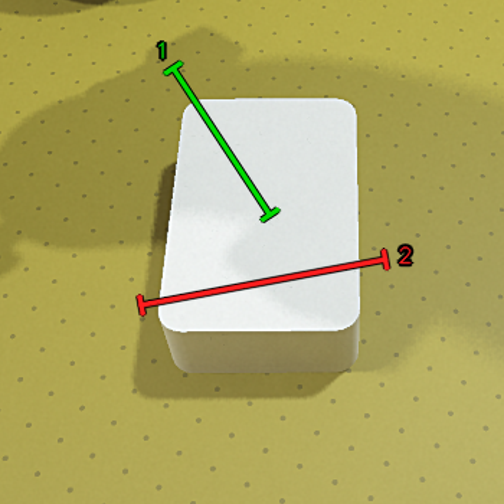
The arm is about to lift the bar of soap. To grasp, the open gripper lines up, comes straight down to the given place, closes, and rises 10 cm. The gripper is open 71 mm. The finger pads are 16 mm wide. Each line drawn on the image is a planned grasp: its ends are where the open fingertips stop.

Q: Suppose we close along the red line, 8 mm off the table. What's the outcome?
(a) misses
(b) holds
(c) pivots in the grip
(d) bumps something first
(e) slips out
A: b
